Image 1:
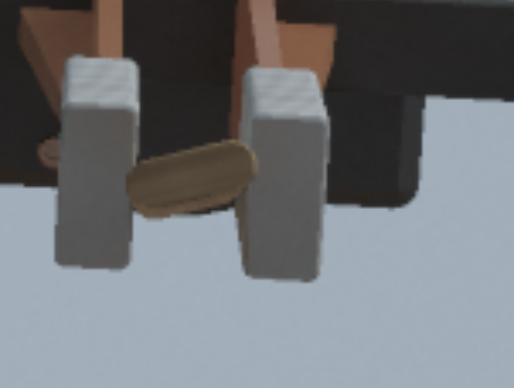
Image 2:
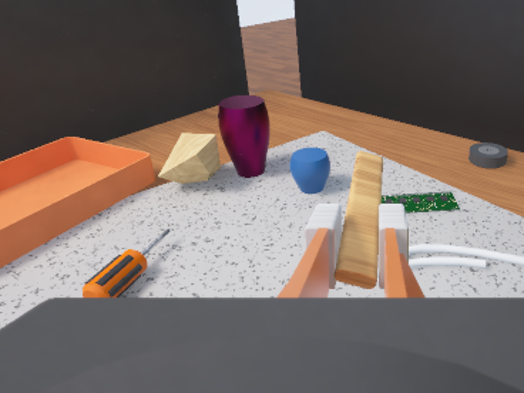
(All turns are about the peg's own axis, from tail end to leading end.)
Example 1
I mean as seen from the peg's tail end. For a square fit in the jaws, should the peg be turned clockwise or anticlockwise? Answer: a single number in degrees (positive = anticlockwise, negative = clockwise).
17
